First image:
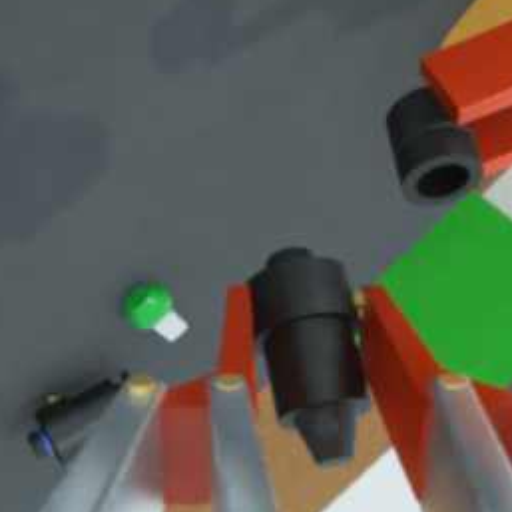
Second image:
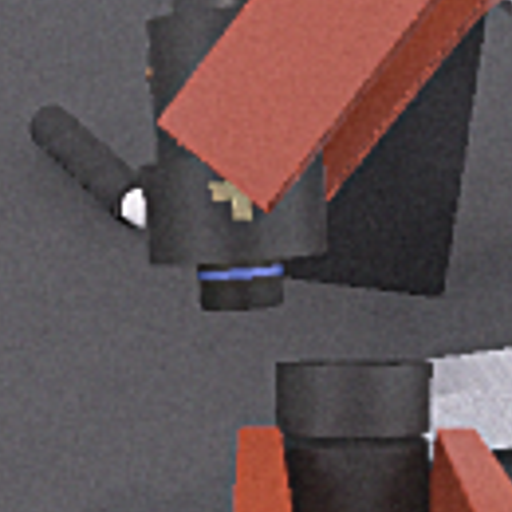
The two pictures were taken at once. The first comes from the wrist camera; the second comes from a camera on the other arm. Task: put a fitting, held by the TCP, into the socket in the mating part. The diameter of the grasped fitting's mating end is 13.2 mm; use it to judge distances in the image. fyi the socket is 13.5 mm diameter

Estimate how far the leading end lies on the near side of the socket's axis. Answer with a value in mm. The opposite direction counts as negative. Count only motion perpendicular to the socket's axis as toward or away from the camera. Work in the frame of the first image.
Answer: -8.4
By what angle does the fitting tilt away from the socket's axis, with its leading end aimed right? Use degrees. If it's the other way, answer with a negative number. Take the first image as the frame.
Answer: -4
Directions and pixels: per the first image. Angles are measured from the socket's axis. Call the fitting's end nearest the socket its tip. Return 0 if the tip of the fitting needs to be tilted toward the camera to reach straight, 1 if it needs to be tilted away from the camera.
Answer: 1
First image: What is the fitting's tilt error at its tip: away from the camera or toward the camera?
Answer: The tip is off by 4° toward the camera.
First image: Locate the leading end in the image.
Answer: [289, 259]
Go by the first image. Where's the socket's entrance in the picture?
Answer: [442, 181]
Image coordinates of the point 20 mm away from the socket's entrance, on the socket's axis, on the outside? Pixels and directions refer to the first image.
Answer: [461, 248]
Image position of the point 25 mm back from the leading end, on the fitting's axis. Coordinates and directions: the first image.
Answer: [308, 344]
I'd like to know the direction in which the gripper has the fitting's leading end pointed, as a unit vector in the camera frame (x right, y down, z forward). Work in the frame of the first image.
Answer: [-0.17, -0.90, 0.41]
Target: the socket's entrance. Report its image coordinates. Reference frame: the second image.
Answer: [353, 362]
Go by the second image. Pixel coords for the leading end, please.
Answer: [242, 307]
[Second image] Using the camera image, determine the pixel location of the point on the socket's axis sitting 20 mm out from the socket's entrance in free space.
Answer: [353, 205]
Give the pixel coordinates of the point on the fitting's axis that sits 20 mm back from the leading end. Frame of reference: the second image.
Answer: [232, 178]
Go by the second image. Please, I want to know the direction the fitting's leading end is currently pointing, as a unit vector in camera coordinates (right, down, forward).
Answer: [0.08, 0.98, 0.20]
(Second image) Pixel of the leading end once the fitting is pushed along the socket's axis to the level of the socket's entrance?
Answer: [242, 353]
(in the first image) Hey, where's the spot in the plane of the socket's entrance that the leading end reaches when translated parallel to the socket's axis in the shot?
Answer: [285, 236]
